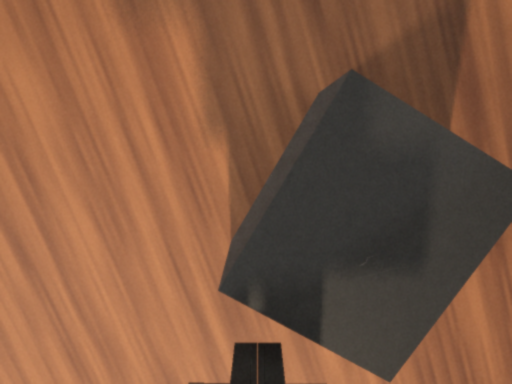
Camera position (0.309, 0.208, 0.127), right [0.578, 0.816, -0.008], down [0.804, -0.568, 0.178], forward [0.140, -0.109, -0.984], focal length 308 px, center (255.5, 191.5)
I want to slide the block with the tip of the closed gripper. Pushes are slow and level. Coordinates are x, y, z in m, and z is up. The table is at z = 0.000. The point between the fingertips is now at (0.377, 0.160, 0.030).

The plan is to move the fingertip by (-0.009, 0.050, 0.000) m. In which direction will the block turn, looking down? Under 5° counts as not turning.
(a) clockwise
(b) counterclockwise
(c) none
b

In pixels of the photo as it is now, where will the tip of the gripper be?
(363, 277)

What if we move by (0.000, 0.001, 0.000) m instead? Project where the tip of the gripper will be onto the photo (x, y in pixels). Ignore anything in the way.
(260, 369)

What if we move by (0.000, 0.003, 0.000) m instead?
(264, 366)
